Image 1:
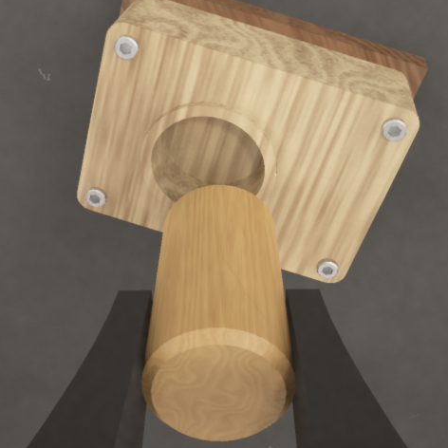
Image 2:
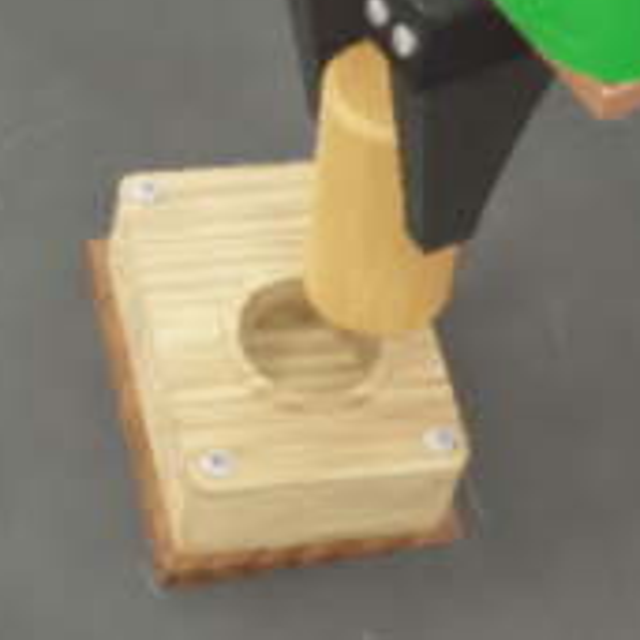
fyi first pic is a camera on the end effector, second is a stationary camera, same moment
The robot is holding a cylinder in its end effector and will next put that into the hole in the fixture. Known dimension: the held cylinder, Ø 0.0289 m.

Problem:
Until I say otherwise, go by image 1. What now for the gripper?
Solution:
Tilt the cylinder's rear end 7.0° left and 4.3° farther from the camera, pivoting on its leading end. Move the cylinder 7.1 mm left and 15.3 mm closer to the camera. Then push it straight in.
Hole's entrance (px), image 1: (207, 167)
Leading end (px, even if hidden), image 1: (219, 228)
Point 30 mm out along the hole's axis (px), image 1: (185, 241)
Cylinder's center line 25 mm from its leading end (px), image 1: (219, 292)
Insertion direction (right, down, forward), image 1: [0.15, -0.48, 0.86]
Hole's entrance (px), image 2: (310, 335)
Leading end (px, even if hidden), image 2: (375, 287)
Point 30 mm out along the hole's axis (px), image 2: (338, 239)
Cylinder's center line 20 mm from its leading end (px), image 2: (385, 215)
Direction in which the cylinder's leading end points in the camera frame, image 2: [-0.04, 0.56, 0.83]
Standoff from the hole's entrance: 3.2 mm
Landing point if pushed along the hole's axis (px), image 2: (372, 297)
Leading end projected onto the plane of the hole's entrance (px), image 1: (221, 221)

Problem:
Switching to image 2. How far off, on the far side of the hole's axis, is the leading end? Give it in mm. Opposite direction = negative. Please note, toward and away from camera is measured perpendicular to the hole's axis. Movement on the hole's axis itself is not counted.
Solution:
13.8

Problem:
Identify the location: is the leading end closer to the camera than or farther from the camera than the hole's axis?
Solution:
Farther

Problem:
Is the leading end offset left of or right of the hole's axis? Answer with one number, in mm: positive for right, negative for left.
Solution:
9.7
